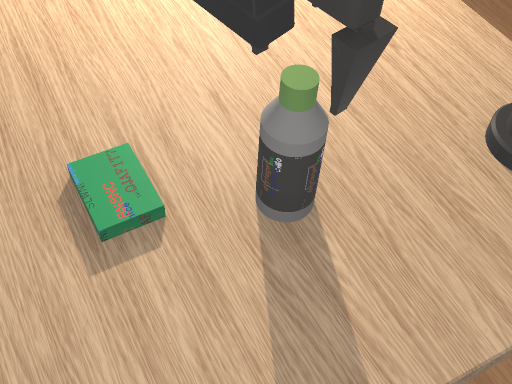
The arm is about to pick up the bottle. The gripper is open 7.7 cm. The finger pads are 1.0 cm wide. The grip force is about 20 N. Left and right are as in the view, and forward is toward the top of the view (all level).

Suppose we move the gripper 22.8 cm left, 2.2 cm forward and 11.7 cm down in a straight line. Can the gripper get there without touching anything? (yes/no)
yes
